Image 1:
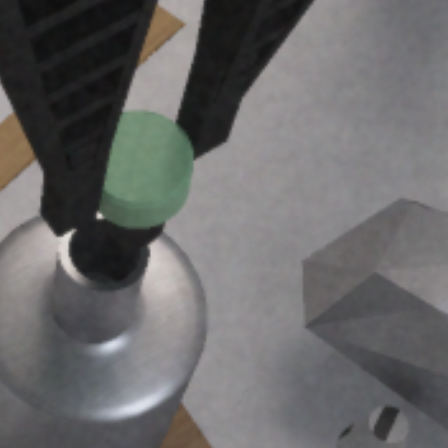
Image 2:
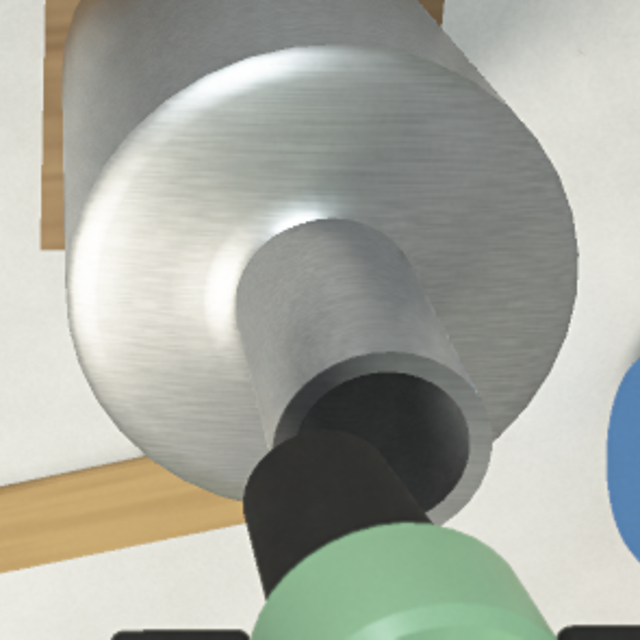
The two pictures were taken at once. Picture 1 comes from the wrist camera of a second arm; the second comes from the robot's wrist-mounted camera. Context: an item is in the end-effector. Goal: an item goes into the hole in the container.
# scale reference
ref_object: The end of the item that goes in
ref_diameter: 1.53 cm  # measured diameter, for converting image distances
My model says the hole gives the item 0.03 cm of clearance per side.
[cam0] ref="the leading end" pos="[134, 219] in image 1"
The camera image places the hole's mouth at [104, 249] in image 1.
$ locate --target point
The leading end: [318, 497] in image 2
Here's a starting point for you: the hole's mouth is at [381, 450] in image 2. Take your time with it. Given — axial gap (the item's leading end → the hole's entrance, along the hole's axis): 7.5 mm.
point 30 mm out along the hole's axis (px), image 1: [118, 184]
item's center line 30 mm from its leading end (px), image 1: [138, 157]
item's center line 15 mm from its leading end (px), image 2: [369, 605]
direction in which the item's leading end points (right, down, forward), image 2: [-0.11, -0.33, 0.94]
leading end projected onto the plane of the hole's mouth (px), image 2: [304, 451]
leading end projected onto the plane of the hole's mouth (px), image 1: [130, 234]
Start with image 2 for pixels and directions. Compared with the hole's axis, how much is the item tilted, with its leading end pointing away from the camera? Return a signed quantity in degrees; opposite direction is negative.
-2
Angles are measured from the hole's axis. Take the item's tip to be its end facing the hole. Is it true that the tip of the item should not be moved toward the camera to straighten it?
Yes
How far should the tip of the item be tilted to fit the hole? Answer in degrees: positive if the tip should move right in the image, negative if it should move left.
+6°
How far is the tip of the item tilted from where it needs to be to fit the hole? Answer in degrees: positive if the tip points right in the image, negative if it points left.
-6°
